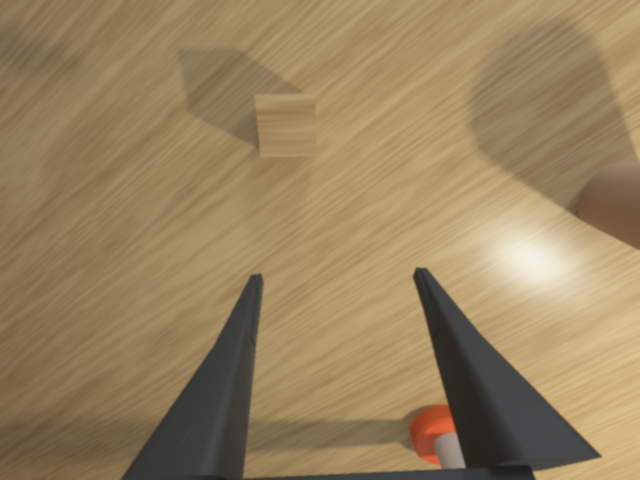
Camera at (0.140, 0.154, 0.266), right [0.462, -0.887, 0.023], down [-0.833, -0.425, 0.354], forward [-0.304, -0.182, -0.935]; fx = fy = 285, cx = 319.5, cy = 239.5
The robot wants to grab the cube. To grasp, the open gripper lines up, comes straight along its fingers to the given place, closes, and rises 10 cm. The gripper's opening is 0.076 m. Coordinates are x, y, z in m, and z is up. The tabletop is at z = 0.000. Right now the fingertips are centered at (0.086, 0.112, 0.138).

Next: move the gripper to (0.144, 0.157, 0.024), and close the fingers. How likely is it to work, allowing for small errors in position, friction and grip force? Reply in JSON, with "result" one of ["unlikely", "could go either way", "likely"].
{"result": "could go either way"}
